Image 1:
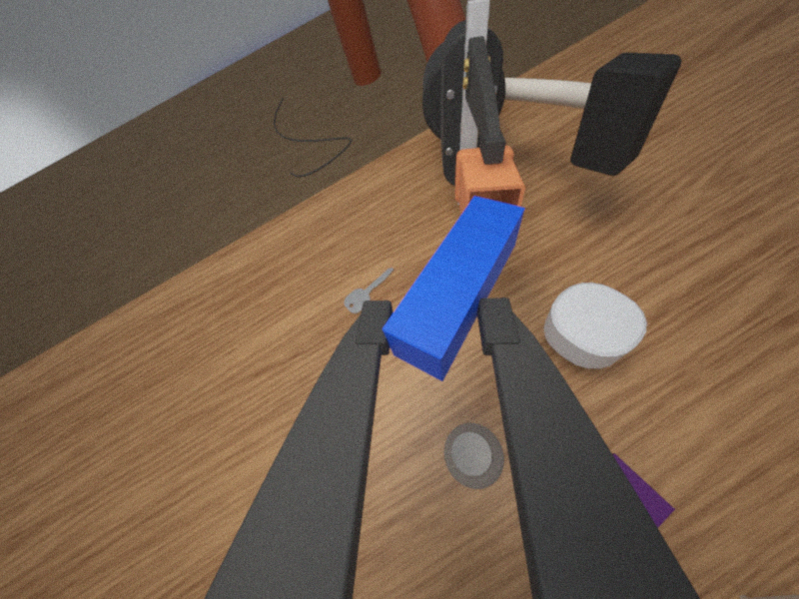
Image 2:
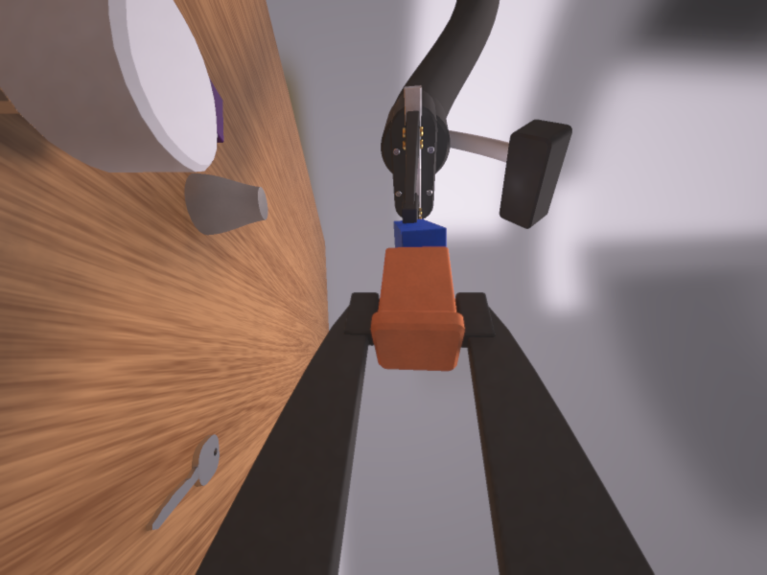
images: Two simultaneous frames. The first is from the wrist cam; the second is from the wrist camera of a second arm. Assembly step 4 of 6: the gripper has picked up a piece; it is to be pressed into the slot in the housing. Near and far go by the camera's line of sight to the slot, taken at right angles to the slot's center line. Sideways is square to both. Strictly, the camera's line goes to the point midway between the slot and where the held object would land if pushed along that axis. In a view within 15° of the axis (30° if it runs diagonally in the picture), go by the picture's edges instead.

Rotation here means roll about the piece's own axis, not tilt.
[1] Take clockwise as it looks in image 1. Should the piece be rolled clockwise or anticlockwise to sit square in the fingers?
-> clockwise
